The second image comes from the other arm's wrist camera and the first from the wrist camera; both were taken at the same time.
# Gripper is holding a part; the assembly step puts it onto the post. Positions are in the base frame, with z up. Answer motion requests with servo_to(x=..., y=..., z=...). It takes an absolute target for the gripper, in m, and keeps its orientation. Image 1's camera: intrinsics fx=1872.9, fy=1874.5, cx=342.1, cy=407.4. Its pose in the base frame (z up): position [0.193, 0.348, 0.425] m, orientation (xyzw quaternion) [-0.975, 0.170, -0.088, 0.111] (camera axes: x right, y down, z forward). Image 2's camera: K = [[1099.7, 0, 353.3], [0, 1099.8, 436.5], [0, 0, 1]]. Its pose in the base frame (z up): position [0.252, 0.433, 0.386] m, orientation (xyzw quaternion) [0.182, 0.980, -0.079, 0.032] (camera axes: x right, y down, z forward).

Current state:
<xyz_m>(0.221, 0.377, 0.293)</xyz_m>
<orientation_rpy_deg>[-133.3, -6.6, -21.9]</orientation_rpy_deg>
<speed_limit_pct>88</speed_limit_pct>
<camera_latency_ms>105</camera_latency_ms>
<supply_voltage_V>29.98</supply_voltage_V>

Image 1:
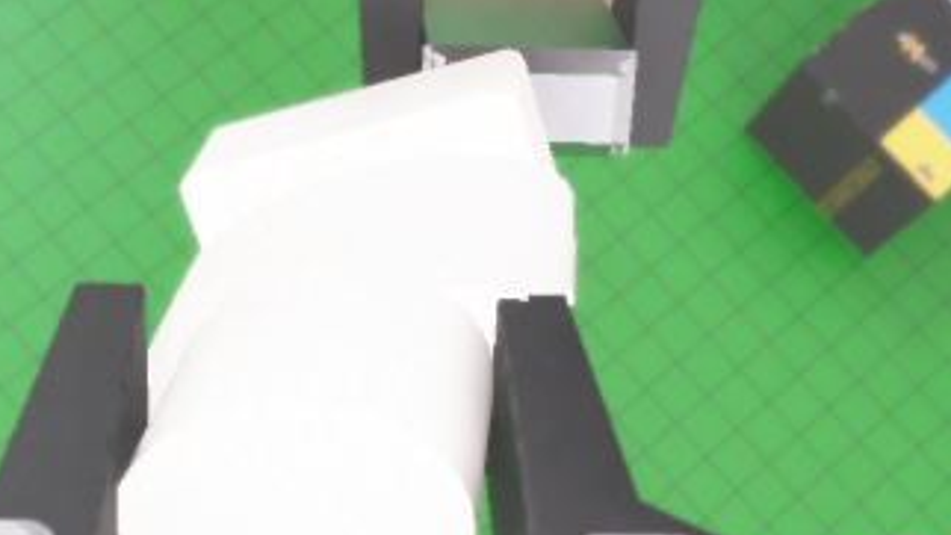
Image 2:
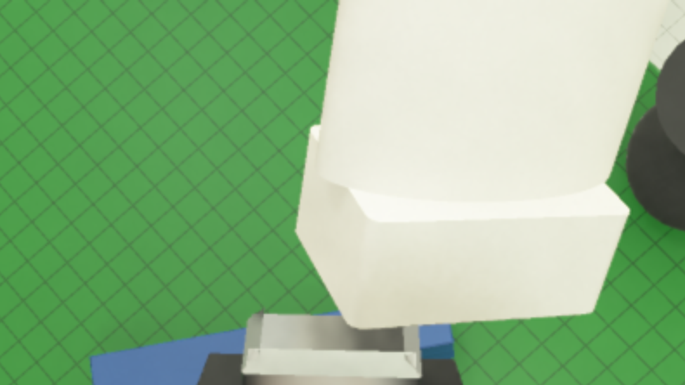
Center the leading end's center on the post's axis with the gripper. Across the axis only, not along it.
servo_to(x=0.234, y=0.378, z=0.299)

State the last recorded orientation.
[-133.3, -6.6, -21.9]
